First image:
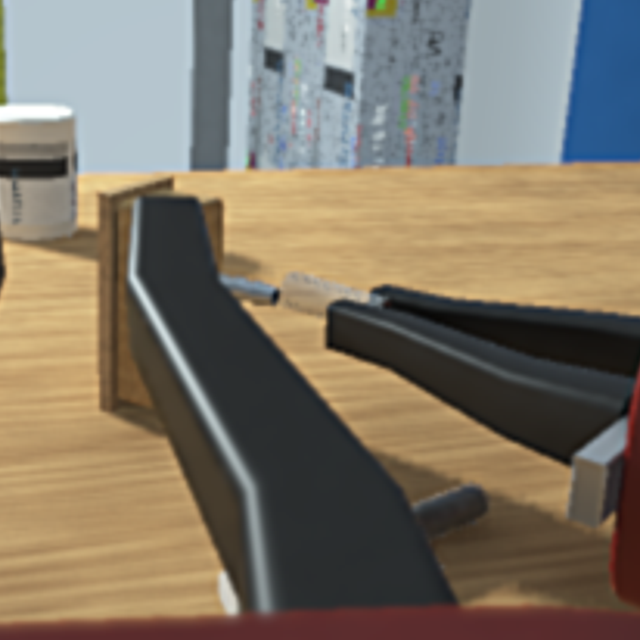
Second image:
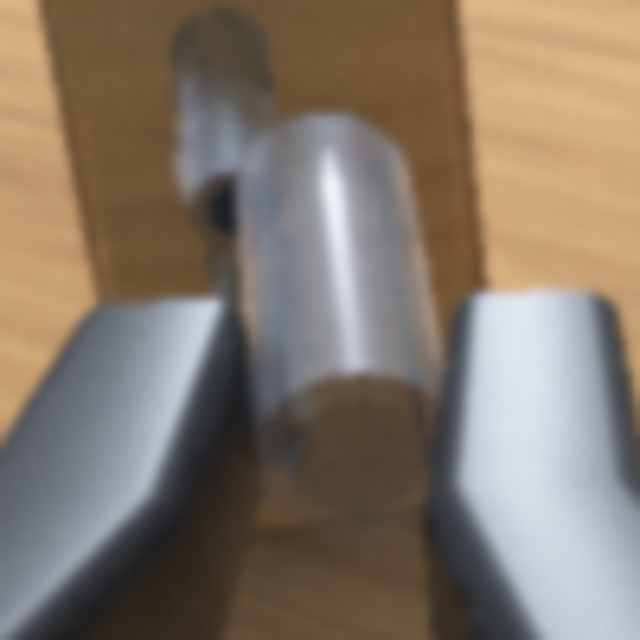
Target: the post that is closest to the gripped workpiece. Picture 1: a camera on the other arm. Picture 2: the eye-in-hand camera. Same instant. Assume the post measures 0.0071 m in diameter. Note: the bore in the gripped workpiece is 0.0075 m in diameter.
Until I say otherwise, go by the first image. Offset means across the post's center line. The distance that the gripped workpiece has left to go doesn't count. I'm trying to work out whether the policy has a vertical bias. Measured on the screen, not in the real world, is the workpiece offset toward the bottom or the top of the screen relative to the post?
Top
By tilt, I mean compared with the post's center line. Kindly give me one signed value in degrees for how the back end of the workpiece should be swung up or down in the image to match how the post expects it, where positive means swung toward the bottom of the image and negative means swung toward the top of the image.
-4.6°
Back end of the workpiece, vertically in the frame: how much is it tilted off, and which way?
4.6°, down
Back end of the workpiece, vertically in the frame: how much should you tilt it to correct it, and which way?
4.6°, up
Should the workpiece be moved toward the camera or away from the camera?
toward the camera
